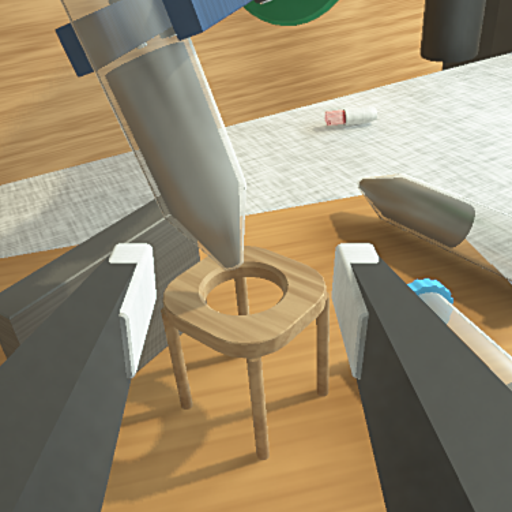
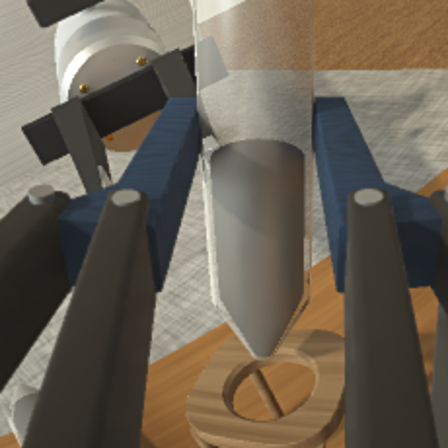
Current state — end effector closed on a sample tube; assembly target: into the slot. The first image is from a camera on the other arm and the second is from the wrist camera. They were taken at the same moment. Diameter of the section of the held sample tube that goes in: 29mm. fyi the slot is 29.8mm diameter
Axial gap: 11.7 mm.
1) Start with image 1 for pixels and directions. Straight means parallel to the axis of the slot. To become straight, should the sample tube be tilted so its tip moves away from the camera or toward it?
It should be tilted so its tip moves away from the camera.
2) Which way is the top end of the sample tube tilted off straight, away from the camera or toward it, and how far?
Away from the camera, 6 degrees
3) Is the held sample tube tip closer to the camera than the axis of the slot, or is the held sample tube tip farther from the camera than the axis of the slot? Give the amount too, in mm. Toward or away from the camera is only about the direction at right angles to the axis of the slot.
Closer, 3 mm
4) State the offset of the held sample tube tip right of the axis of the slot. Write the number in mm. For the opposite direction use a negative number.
-3
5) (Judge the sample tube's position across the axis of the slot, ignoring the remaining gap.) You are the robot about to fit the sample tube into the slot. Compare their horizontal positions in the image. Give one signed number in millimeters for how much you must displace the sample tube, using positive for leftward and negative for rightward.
-3 mm
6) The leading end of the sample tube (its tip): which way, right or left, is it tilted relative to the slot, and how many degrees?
Right, 15°
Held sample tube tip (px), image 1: (233, 264)
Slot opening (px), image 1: (243, 286)
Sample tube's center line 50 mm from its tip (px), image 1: (174, 129)
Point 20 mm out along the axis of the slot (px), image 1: (238, 239)
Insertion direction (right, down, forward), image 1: [0.08, 0.80, 0.60]
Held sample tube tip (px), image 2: (263, 352)
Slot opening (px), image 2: (270, 383)
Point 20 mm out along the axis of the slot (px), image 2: (250, 344)
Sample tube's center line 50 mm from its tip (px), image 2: (259, 227)
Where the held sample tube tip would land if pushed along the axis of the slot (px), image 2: (274, 374)
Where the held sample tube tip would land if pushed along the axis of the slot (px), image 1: (236, 291)
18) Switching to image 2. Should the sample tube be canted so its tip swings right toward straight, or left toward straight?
Right
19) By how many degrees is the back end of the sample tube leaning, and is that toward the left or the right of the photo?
16°, toward the right.
